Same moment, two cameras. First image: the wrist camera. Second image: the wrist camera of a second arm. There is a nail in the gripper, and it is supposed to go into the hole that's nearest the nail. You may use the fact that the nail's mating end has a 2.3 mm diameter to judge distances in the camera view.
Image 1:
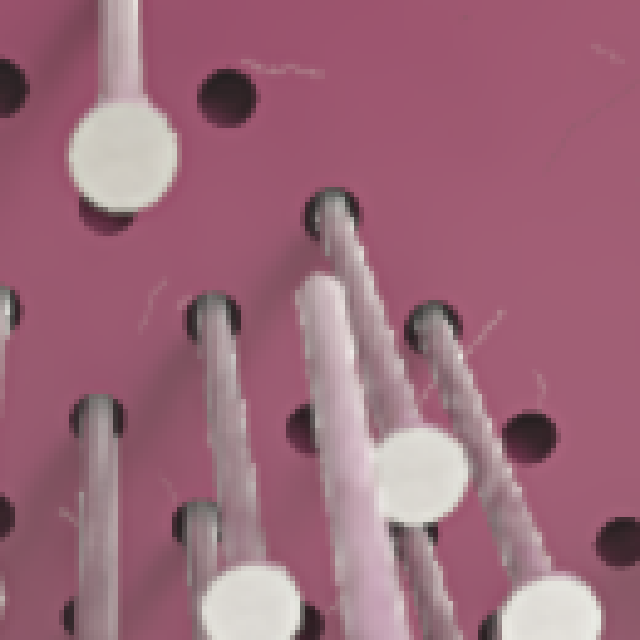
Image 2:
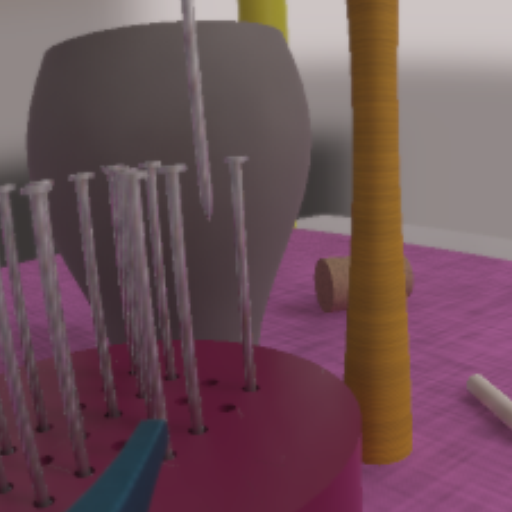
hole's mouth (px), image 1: (227, 98)
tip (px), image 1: (316, 275)
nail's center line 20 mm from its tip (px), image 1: (340, 418)
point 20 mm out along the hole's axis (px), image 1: (242, 172)
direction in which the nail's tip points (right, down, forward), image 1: [0.02, -0.47, 0.88]
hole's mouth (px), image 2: (226, 407)
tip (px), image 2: (209, 220)
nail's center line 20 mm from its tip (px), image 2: (197, 111)
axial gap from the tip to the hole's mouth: 38 mm
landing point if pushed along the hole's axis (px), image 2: (226, 414)
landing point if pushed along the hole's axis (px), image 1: (271, 111)

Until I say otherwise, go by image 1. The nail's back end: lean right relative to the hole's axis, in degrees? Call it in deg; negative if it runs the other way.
-1

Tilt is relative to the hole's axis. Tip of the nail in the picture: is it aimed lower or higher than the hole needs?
higher

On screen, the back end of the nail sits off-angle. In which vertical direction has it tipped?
Down

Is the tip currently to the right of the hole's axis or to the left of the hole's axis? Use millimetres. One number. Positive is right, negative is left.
3

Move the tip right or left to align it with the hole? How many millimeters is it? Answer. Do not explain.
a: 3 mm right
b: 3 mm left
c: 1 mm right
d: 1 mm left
b

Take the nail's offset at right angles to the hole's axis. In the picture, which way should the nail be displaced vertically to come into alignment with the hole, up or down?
Up
